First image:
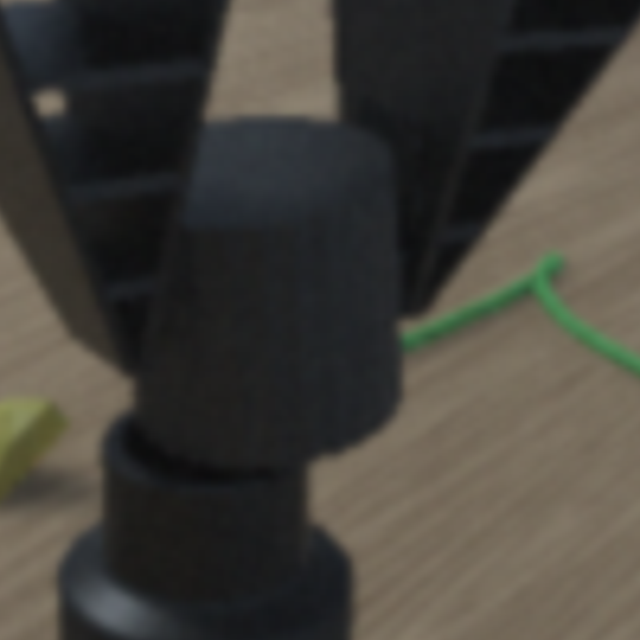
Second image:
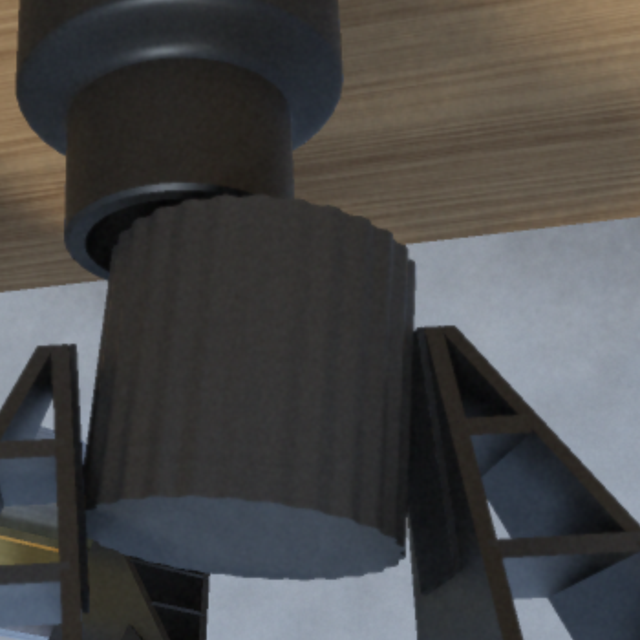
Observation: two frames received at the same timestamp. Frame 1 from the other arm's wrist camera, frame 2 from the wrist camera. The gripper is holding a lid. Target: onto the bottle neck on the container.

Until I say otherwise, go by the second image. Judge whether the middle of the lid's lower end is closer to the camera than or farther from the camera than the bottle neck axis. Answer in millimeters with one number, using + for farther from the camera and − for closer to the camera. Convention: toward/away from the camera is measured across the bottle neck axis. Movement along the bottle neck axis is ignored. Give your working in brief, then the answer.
The second image: leading end at [261, 271], bottle neck at [179, 245]
The first image: leading end at [268, 397], bottle neck at [206, 436]
Let g be the gap along the axis, d the offset away from the second image's camera, and s the offset to the right in the second image
s ≈ 8.7 mm
In the second image it looks 2.9 mm out along the axis: 0.89 g + 0.45 d - 0.02 s = 2.9
In the first image it looks 4.7 mm out along the axis: 0.88 g - 0.36 d + 0.3 s = 4.7
Solving: g = 2.9 mm, d = 1.2 mm
So: 1.2

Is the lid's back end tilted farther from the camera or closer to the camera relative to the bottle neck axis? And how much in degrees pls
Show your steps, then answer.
If it were straight, the lid would be seen about 64° from end-on
It's seen about 64° from end-on
Its back end leans 64 - 64 = 0°
So: 0°

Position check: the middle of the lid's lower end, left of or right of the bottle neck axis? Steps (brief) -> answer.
Leading end at [261, 271], bottle neck at [179, 245]
Gap along the axis ≈ 2.9 mm
Pushed straight on, it lands at [260, 247]
Its miss has a component of 80.9 px right
Scale that way ≈ 9.34 px/mm
Offset = 80.9 / 9.34 = 8.7 mm
So: right

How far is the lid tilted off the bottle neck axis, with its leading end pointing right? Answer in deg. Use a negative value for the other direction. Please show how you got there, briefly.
Leading end at [261, 271]
20 mm back along its center line: [245, 448]
If it were straight, that would be at [267, 450]
The difference has a component of 21.9 px left
At about 9.97 px/mm, that's 21.9 / 9.97 = 2.2 mm
Its back end leans asin(2.2 / 20) = 6° that way, so its leading end points right
So: 6
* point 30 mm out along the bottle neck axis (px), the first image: [208, 196]
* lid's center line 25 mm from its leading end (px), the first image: [253, 205]
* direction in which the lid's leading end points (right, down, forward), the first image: [0.05, 0.81, 0.58]
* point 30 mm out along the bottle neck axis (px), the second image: [182, 517]
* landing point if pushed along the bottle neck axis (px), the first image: [268, 419]

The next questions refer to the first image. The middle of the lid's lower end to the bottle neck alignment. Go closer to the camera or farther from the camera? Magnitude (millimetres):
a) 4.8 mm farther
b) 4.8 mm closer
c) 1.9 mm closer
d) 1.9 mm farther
b

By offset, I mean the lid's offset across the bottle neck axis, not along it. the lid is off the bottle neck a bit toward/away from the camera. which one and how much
away, 4.8 mm

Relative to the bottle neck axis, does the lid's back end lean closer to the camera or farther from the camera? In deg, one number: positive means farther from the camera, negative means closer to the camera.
-3

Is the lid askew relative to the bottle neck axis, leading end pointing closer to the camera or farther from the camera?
farther
